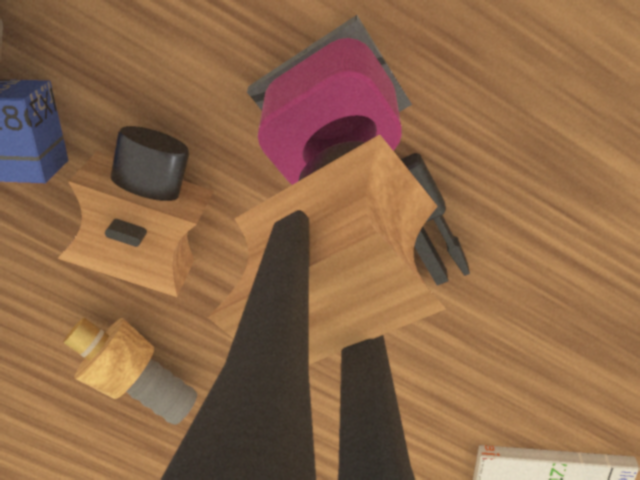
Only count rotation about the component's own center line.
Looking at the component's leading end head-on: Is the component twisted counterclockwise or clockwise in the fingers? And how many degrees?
Clockwise, 3°
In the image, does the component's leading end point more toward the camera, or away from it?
Away
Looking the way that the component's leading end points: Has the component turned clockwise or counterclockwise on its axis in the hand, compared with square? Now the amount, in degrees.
Counterclockwise, 3°
